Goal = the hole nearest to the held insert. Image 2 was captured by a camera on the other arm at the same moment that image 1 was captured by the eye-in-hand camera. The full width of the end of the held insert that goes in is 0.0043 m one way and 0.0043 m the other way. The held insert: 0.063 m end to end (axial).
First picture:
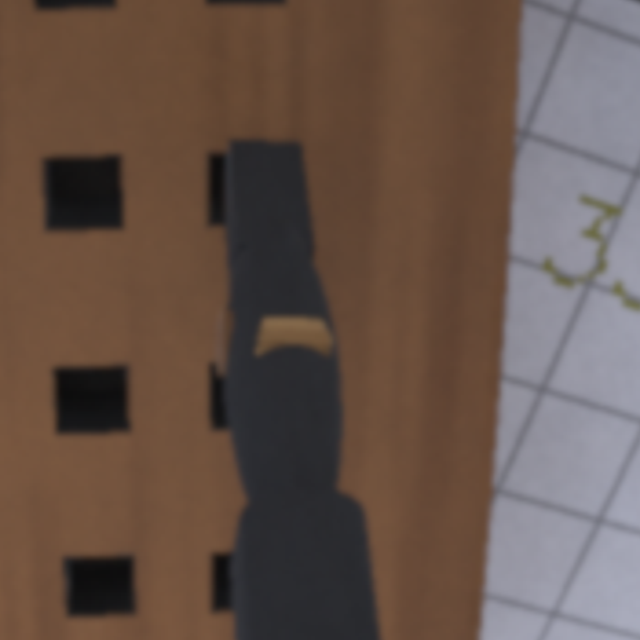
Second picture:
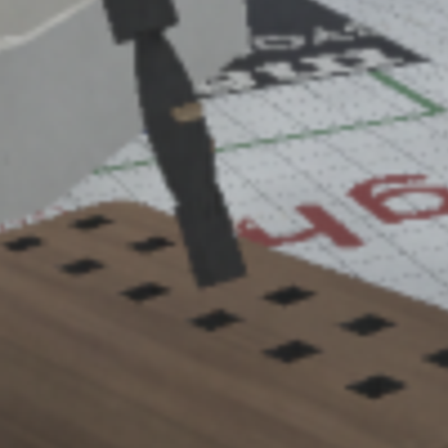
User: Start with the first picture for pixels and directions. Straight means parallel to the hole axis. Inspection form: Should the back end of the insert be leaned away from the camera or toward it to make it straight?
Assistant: The back end should be leaned 20° toward the camera.

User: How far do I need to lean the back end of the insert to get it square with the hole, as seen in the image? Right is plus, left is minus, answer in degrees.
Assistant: 6°

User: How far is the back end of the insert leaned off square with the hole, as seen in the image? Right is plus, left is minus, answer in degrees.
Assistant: -6°

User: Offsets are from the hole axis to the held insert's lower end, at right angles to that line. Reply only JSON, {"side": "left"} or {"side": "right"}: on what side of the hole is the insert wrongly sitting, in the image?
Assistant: {"side": "right"}

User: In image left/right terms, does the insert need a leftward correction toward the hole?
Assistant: Yes

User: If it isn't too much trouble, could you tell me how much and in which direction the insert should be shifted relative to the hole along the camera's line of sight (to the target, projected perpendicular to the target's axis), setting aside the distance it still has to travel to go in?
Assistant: 3.0 mm away from the camera

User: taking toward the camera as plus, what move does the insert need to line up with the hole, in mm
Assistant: -3.0 mm
